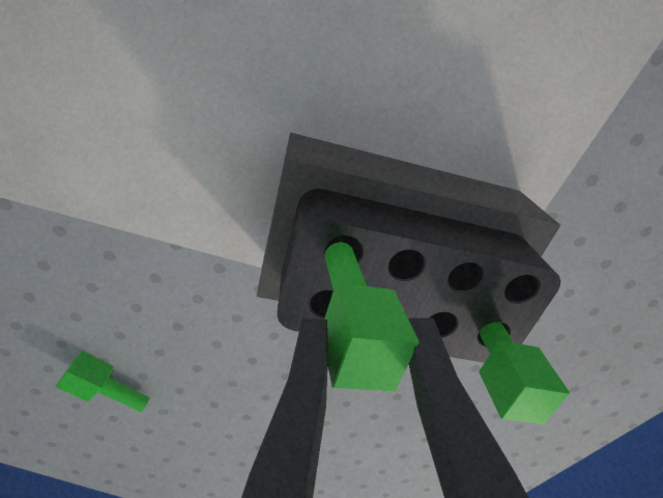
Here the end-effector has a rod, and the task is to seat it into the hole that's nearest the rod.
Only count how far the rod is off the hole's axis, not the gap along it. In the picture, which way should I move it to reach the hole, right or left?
right
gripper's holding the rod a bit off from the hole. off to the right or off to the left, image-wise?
to the left
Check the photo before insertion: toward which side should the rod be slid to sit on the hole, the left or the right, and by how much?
The right, 2.6 mm
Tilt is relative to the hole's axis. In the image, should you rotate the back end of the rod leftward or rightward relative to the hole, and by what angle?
Leftward, 6°
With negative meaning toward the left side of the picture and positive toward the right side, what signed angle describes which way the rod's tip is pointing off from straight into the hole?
-6°
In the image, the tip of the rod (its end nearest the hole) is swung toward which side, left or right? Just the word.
left
